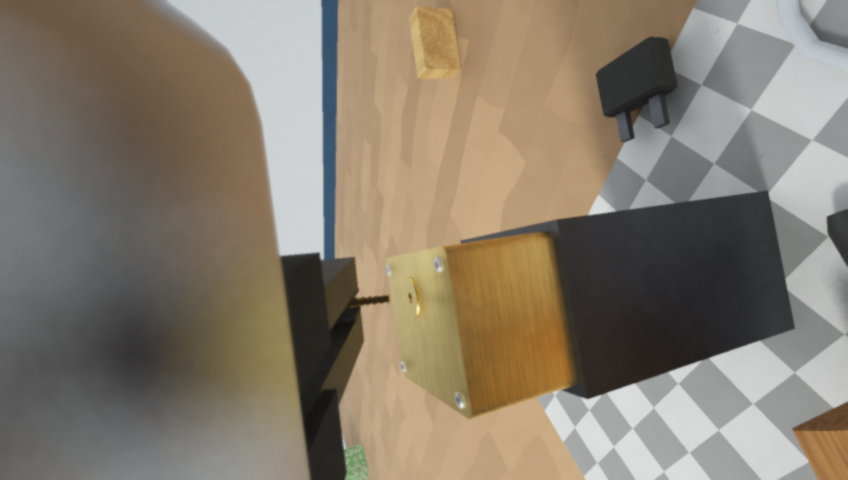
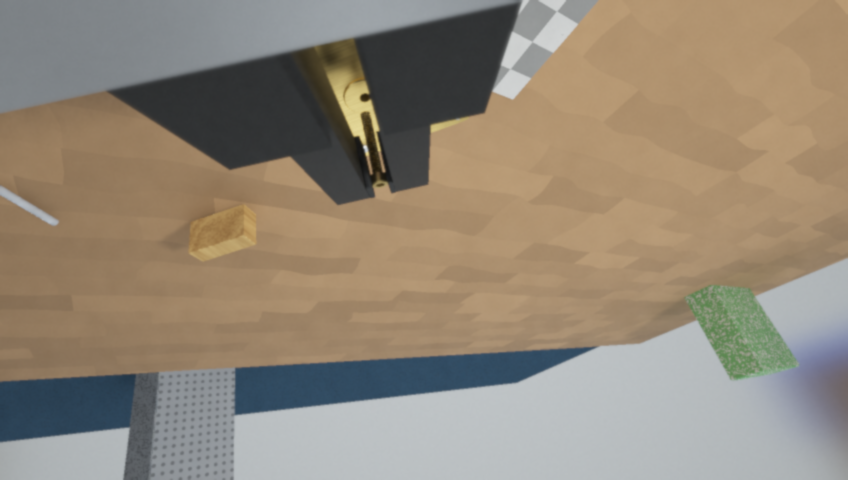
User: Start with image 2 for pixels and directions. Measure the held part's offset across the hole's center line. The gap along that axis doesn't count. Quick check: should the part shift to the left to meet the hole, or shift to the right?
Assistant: It should shift to the right.
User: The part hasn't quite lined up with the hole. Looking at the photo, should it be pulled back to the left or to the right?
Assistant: It should be pulled back to the right.
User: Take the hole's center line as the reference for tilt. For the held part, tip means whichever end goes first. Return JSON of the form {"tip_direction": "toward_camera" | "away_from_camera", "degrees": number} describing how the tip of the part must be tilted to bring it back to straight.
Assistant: {"tip_direction": "away_from_camera", "degrees": 17}
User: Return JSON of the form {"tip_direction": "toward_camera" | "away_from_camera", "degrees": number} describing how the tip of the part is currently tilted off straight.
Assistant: {"tip_direction": "toward_camera", "degrees": 17}
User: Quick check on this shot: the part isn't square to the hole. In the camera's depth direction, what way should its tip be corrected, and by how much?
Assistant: Away from the camera, 17°
